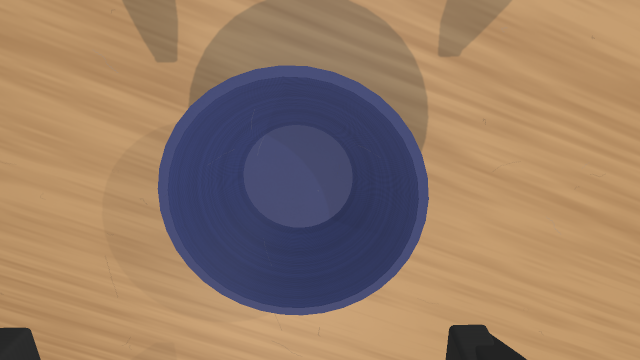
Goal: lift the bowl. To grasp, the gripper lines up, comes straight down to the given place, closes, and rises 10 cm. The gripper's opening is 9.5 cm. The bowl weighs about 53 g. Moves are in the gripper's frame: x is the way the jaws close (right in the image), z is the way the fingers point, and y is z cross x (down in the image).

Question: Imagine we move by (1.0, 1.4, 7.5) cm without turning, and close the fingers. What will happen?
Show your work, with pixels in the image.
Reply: Open fingertips: (190, 244) and (417, 241)
Their height above the table: 1.3 cm
Way in: clear.
The fingers overlap it by 1.8 cm from their tips.
Width at the pads: 8.5 cm
Once gripped, the pads press on it about 30° from head-on.
Weight: about 53 g
Center of mass: (296, 187), 2.6 cm horizontally from the middle of where it's gripped
The pads can hold that.
Answer: It's held firmly, and lifts cleanly.

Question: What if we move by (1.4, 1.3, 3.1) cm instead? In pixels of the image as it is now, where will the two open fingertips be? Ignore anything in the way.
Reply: (156, 308) and (458, 305)

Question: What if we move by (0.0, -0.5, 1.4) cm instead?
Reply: (68, 294) and (433, 291)

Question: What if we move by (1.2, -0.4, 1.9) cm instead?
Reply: (123, 284) and (471, 281)

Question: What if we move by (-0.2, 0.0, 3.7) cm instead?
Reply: (109, 262) and (405, 259)
